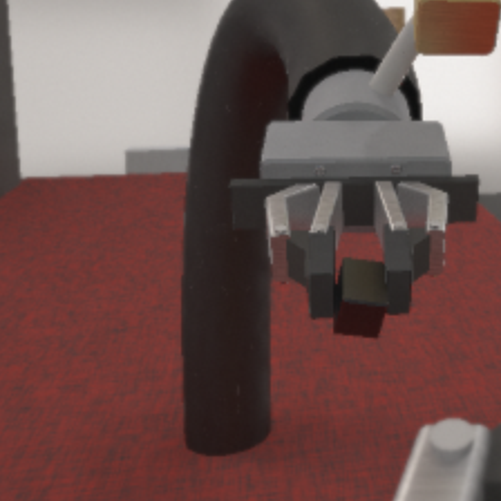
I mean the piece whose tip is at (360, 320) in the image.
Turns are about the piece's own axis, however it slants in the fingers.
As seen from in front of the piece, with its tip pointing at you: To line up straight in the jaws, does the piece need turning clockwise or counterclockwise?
counterclockwise

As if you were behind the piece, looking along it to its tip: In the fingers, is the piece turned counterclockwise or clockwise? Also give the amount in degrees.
counterclockwise, 13°

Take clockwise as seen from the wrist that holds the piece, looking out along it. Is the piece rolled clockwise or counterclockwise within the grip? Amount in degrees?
counterclockwise, 13°

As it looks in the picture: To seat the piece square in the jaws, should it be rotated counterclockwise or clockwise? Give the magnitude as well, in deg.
counterclockwise, 13°
